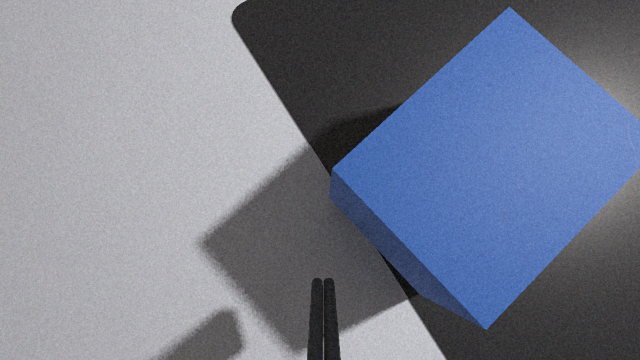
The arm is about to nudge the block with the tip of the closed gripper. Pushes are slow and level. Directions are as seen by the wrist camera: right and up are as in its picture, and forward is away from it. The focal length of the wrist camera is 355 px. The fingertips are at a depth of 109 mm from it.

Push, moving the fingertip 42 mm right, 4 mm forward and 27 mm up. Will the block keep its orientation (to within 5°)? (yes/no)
no

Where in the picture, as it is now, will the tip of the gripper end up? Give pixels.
(453, 216)
